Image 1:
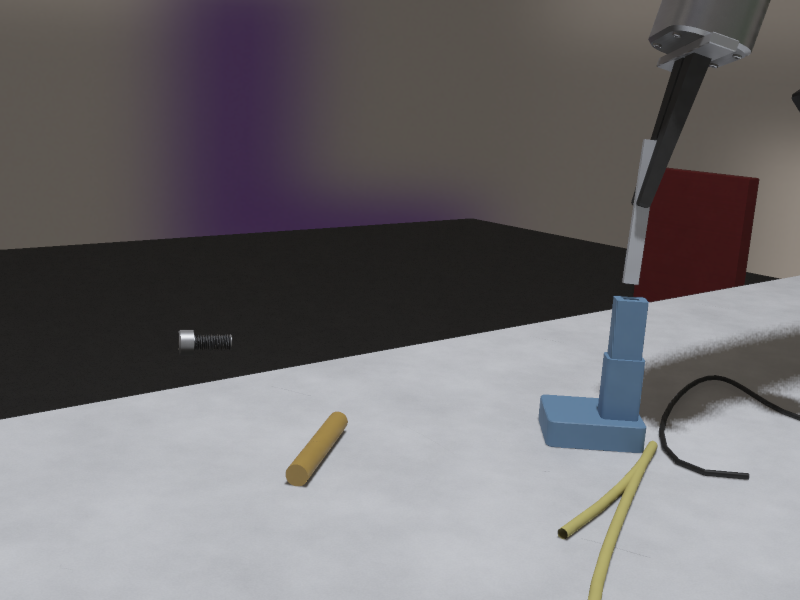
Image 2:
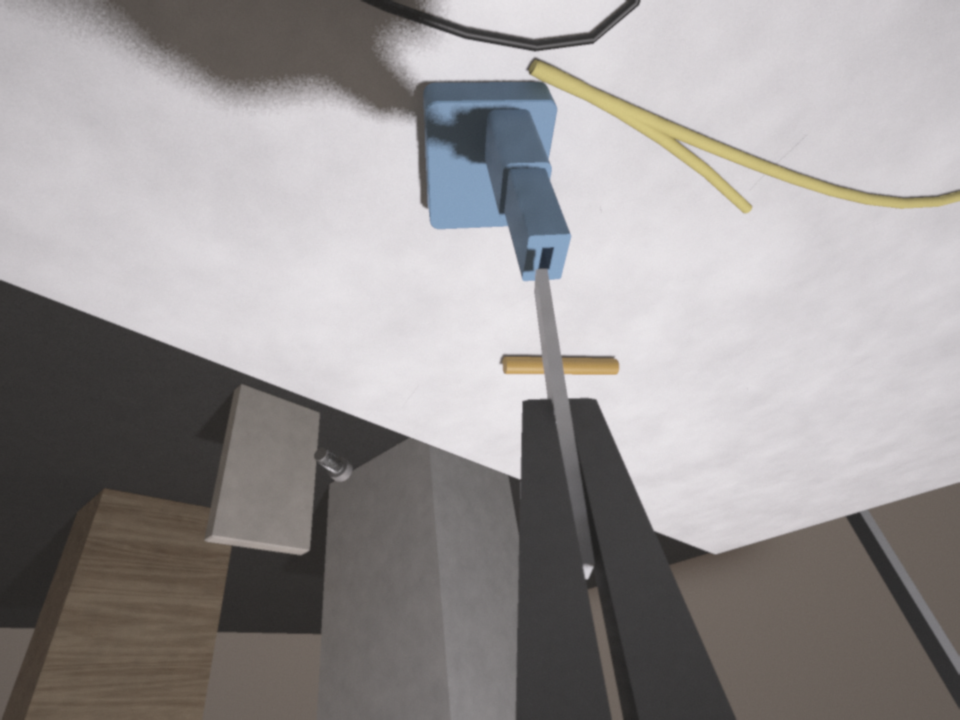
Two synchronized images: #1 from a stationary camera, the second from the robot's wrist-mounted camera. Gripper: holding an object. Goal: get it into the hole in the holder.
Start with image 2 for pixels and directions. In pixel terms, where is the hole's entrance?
(545, 258)
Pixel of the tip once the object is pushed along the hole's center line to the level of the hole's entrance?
(534, 261)
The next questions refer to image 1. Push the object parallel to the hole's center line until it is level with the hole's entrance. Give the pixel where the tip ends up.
(628, 297)
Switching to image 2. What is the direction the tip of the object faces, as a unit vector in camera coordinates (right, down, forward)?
[-0.01, -0.76, 0.65]
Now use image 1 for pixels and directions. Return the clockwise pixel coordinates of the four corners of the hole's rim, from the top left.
(622, 297), (638, 298), (639, 300), (623, 299)
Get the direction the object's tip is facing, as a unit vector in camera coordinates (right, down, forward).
[-0.12, 0.99, 0.10]
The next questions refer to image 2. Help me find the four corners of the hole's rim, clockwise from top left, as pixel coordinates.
(542, 247), (554, 247), (549, 269), (537, 270)
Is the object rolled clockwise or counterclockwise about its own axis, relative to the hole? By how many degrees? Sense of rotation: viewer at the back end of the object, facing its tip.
Counterclockwise, 4°
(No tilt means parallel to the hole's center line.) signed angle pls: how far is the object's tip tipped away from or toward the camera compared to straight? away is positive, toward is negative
+6°
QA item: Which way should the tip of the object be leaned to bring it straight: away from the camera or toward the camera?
The tip should be leaned 6° toward the camera.
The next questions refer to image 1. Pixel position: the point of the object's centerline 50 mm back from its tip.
(642, 197)
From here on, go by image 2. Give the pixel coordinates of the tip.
(540, 280)
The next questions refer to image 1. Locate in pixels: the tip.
(630, 283)
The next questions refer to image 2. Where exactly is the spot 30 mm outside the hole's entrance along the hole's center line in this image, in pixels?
(569, 333)
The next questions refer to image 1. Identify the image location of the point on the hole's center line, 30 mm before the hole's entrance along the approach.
(636, 248)
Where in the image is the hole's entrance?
(631, 299)
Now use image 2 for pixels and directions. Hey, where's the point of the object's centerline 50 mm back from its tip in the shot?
(560, 422)
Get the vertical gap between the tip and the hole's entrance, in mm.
8.5 mm
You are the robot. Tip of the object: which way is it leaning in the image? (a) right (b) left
a
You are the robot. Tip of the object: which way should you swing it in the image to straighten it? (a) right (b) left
b
